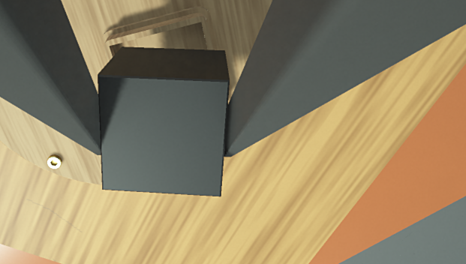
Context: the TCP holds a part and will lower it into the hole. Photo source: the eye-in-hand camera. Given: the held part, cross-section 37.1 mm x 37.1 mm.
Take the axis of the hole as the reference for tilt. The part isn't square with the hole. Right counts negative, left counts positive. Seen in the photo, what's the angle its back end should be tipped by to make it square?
-5°

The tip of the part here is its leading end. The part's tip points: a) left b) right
b

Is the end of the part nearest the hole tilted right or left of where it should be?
right

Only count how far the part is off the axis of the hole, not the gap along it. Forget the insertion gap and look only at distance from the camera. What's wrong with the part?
Too far from the camera.

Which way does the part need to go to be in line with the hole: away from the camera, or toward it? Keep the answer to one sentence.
It needs to go toward the camera.

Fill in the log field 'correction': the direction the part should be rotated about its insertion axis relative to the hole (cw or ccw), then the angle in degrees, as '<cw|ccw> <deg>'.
ccw 16

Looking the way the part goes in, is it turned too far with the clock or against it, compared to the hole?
With it

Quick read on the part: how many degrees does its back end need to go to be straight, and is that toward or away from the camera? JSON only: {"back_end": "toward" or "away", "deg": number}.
{"back_end": "away", "deg": 5}

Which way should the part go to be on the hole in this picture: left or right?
left

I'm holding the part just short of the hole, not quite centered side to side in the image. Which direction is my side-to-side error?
Rightward.
